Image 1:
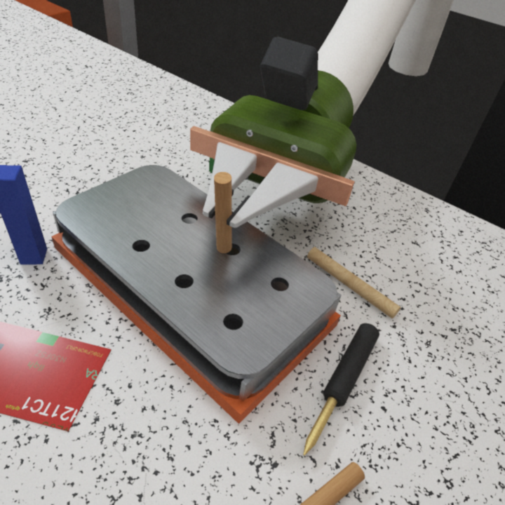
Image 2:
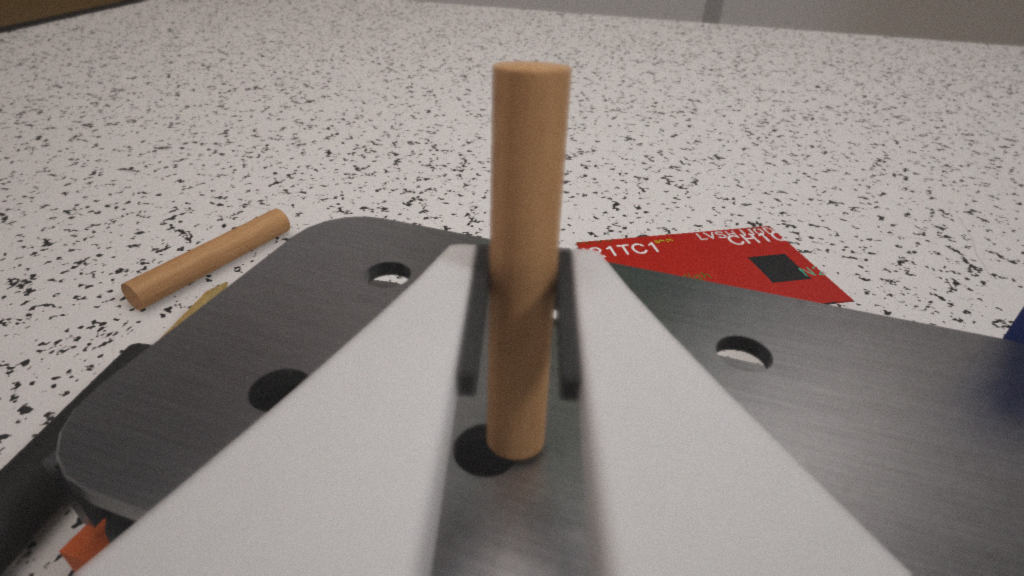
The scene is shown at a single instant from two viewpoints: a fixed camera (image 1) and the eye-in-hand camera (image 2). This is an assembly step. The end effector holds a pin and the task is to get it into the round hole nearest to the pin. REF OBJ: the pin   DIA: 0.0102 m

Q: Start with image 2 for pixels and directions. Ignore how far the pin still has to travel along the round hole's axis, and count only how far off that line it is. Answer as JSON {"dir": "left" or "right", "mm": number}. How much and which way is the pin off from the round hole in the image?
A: {"dir": "right", "mm": 5}
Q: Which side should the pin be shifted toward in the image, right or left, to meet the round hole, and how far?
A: Left, 5 mm
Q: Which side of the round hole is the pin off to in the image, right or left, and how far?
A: Right, 5 mm
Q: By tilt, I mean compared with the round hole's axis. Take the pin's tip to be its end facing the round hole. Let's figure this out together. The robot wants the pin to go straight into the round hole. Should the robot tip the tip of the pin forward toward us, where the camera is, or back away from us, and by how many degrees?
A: Back away from us, 8 degrees.
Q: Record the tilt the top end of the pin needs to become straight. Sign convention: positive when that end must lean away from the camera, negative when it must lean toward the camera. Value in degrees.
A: -8°
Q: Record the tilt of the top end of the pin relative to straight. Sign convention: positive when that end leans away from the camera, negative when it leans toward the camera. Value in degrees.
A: 8°
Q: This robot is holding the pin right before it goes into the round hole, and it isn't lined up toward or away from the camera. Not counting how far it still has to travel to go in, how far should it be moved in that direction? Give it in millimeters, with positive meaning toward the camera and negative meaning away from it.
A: +2 mm
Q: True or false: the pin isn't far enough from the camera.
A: False
